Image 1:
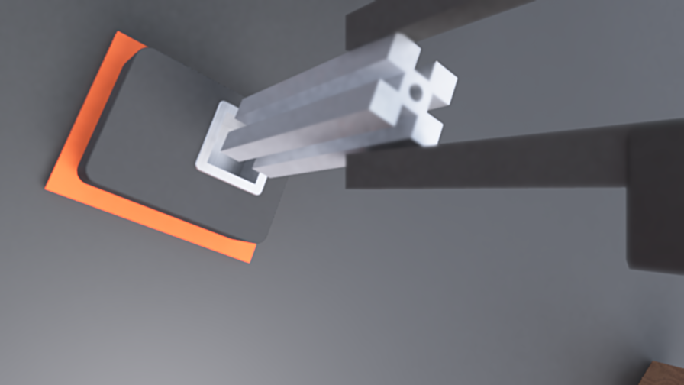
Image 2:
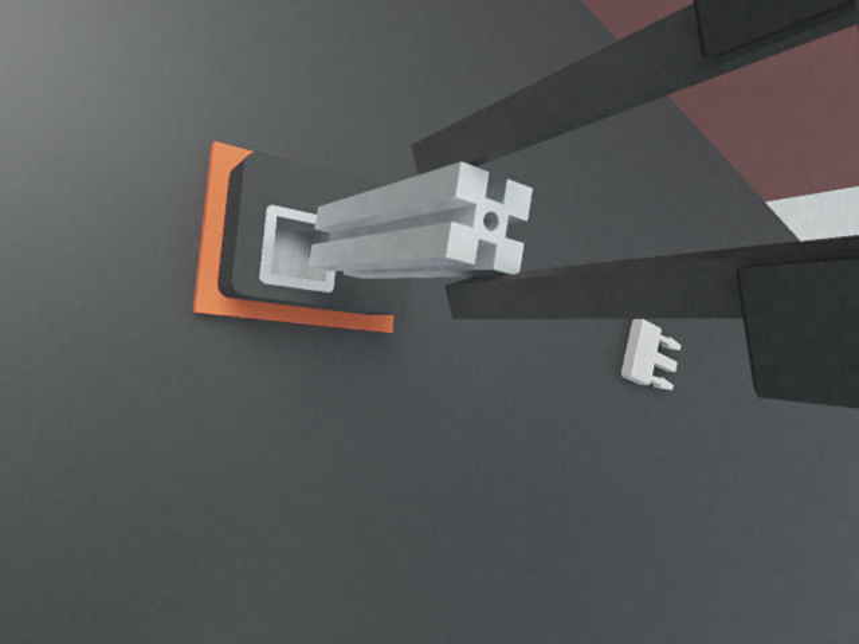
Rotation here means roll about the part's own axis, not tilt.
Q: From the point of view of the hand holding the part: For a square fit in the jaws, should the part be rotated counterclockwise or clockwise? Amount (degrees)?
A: counterclockwise, 25°

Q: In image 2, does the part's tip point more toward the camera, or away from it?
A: away

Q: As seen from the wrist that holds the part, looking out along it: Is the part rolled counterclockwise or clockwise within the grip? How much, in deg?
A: clockwise, 25°
